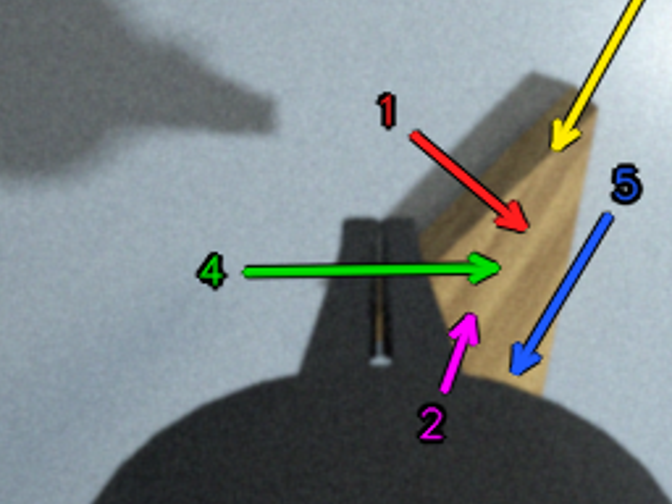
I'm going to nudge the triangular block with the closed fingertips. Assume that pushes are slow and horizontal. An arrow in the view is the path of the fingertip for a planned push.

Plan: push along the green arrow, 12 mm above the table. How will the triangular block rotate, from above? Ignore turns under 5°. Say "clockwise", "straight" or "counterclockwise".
counterclockwise
